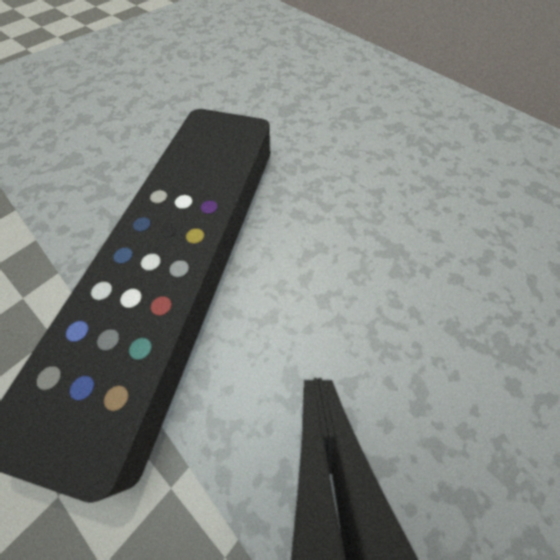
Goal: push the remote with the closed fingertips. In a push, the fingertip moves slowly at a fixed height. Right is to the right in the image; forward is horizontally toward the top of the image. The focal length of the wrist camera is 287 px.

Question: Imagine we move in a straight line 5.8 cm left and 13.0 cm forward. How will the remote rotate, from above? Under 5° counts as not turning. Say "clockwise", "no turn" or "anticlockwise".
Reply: anticlockwise

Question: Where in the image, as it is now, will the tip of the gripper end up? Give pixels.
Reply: (197, 142)

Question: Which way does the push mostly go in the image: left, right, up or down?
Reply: up
